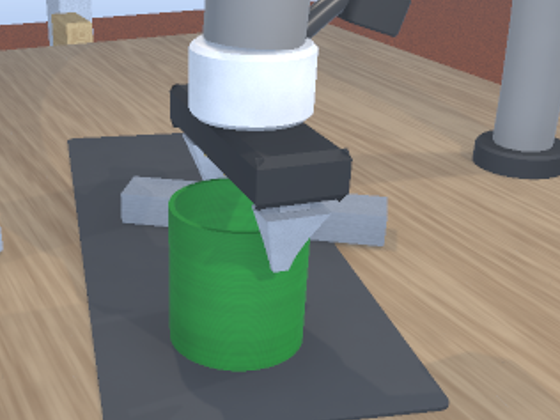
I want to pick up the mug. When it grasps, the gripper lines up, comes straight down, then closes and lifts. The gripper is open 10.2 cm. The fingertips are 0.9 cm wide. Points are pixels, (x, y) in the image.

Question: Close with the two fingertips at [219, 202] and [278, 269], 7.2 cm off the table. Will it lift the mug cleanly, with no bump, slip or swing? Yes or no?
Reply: Yes
